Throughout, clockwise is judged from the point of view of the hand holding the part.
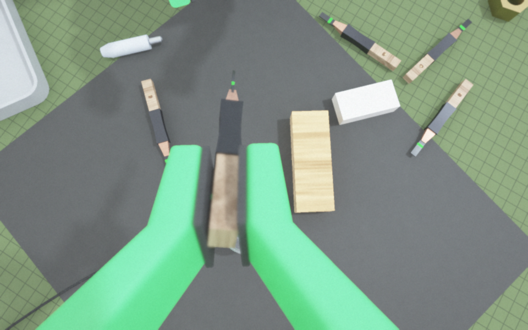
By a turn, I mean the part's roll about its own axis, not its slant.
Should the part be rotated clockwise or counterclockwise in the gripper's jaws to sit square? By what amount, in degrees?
10° counterclockwise
